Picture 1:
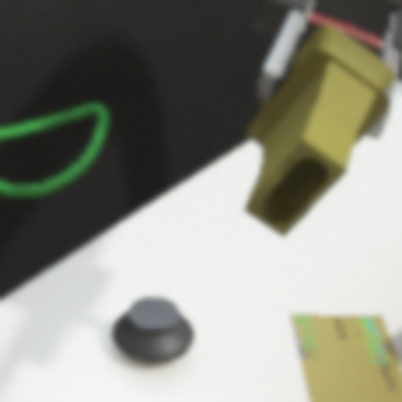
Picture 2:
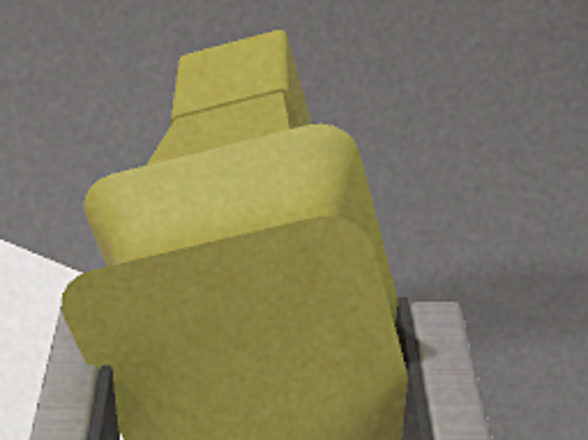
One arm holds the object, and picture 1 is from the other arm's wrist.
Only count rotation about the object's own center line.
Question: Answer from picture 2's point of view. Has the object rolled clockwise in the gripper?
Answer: No

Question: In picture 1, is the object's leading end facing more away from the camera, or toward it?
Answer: Toward
